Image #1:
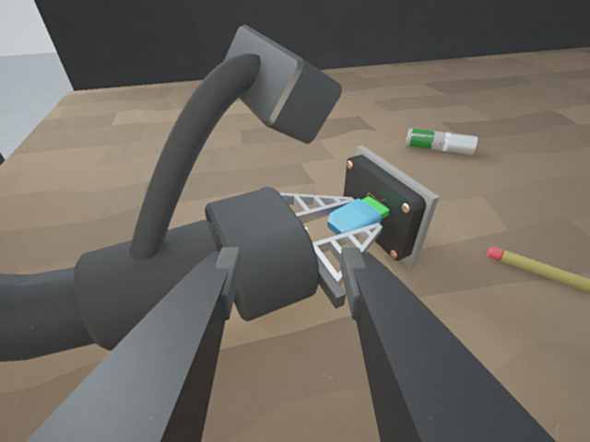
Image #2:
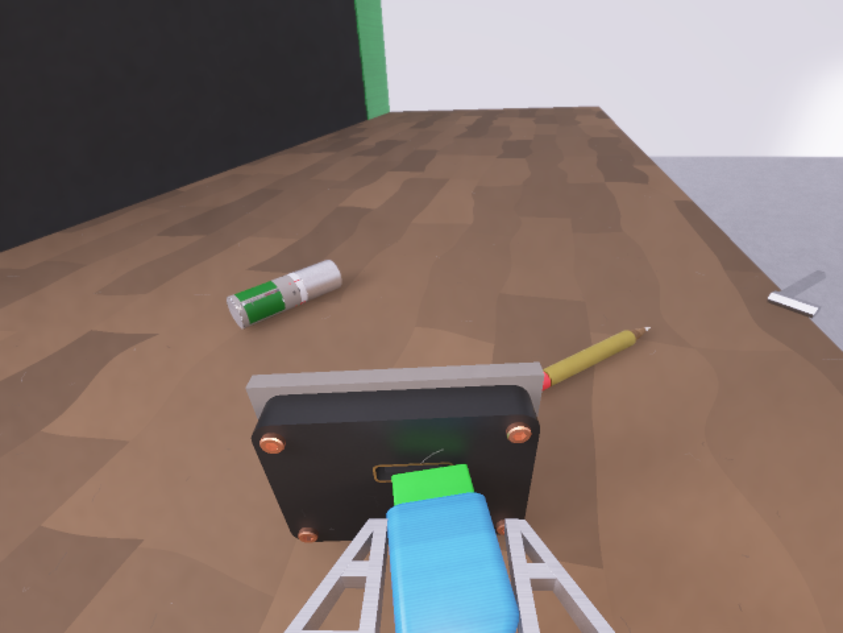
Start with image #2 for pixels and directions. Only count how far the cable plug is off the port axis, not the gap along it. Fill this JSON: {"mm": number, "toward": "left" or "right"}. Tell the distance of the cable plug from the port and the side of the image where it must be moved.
{"mm": 4, "toward": "left"}
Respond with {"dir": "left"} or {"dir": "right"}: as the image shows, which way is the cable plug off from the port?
{"dir": "right"}
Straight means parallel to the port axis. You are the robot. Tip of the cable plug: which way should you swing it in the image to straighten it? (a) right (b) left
a
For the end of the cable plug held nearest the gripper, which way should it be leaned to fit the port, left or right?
left
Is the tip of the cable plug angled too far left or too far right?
Too far left
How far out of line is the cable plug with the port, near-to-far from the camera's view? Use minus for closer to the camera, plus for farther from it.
-3 mm
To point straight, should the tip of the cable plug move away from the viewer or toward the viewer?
away
